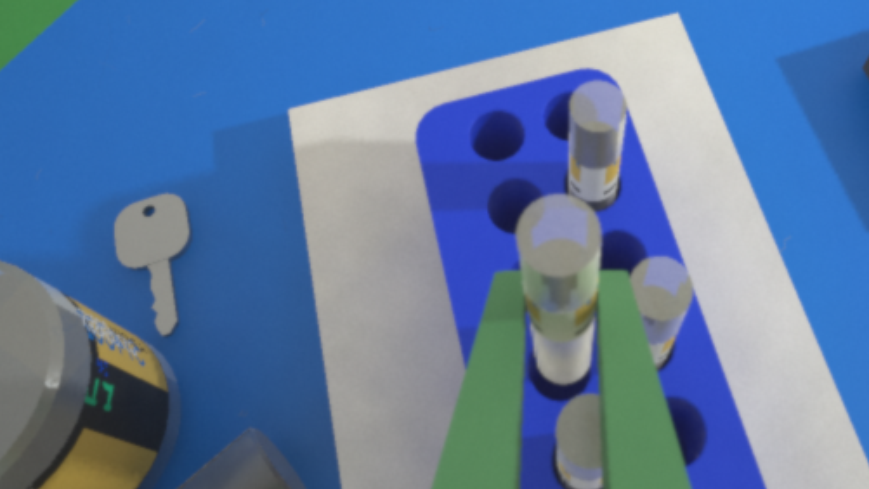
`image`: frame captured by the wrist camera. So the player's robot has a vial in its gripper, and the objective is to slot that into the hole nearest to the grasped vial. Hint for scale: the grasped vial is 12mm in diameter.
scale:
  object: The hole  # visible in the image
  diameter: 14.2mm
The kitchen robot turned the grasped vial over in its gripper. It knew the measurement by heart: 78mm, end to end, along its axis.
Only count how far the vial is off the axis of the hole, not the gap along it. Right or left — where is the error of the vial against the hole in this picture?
Right

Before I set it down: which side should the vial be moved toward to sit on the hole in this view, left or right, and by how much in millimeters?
Left, 0.8 millimeters
